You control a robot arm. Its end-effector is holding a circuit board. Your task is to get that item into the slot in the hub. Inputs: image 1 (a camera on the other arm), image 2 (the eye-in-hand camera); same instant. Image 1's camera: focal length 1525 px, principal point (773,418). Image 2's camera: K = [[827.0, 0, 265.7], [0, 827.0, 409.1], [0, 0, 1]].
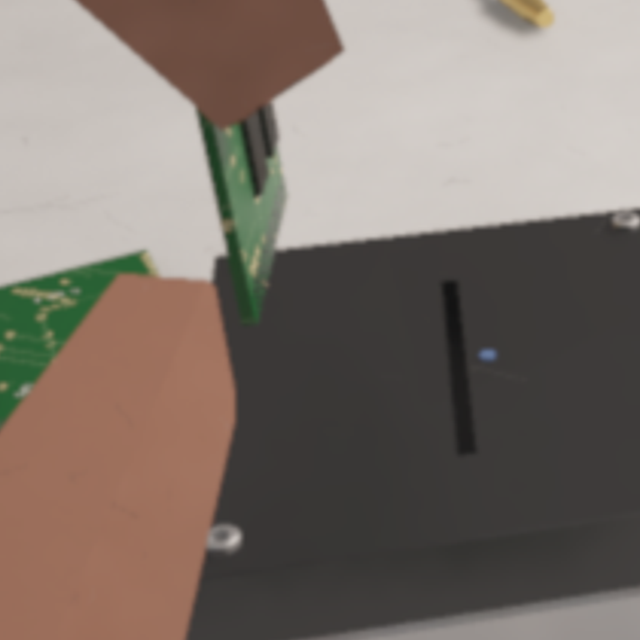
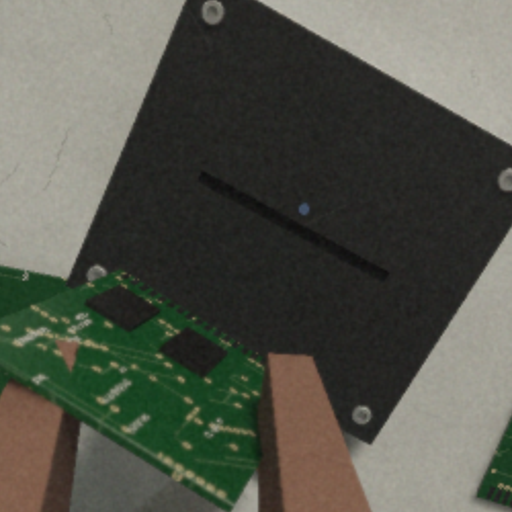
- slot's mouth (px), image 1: (457,360)
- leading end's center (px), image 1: (267,256)
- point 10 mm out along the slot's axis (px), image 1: (446,295)
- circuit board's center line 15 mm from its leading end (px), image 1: (244,142)
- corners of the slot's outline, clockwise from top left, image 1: (440,281), (457,279), (476,453), (456,456)
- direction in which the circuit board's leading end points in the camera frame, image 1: [0.03, 0.87, 0.49]
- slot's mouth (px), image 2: (294,227)
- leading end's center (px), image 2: (211,329)
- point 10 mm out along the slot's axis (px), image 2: (290,237)
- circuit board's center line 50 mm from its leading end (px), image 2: (107,414)
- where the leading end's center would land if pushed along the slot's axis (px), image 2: (224,307)
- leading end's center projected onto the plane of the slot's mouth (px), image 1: (292,360)
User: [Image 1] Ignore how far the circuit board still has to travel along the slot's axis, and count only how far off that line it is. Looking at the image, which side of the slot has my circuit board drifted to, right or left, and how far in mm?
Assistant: Left, 20.7 mm
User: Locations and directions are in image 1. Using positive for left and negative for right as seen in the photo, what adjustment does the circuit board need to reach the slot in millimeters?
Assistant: -20.7 mm
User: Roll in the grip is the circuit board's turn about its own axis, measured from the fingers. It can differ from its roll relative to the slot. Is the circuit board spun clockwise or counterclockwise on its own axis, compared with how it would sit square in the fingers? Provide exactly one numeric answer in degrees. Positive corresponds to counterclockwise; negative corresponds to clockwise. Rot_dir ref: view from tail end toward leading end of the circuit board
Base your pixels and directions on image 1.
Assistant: -25
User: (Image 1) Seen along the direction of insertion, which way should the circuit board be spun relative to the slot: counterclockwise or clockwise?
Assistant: It should be spun counterclockwise.
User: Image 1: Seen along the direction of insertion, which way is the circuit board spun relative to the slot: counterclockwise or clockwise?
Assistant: It's spun clockwise.
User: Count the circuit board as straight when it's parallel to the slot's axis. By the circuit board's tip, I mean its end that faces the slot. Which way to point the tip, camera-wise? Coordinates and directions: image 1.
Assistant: Away from the camera.
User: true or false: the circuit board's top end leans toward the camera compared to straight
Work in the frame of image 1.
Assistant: false
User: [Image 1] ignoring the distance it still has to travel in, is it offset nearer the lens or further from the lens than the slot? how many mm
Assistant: further from the lens, 6.9 mm
